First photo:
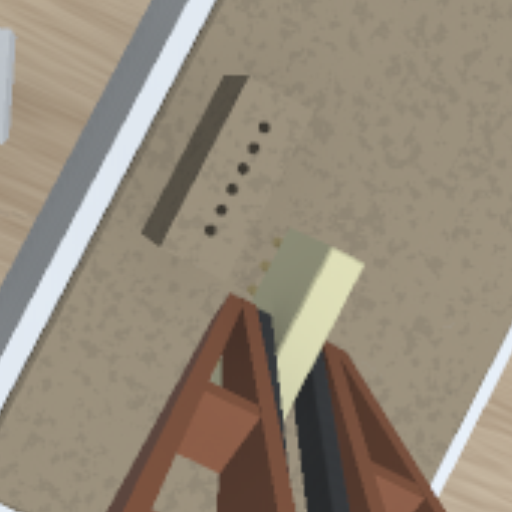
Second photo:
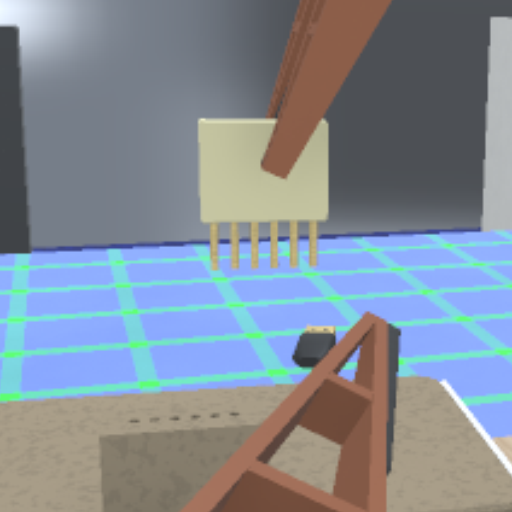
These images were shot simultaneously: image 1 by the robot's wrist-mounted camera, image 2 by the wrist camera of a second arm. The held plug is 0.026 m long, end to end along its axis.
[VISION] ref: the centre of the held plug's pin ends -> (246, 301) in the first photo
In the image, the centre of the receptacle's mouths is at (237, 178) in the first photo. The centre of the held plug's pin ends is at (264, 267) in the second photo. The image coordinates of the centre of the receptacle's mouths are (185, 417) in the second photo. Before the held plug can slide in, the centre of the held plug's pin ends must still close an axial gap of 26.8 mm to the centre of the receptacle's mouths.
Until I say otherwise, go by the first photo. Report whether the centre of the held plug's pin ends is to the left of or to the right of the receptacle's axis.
left

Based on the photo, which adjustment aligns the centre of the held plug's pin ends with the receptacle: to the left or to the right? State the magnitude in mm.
5.3 mm right

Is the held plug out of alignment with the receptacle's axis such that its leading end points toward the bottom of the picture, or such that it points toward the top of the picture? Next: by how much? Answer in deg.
0°

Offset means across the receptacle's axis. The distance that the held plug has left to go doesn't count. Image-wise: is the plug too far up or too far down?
Too far down

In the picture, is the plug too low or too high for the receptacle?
It's too low in the picture.
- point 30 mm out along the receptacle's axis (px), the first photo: (292, 198)
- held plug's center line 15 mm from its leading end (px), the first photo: (276, 323)
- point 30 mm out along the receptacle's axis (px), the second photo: (180, 255)
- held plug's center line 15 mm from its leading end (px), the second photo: (264, 185)
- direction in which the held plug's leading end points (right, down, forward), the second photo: [-0.03, 0.97, 0.23]
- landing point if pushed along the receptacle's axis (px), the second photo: (265, 407)
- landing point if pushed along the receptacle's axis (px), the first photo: (203, 270)
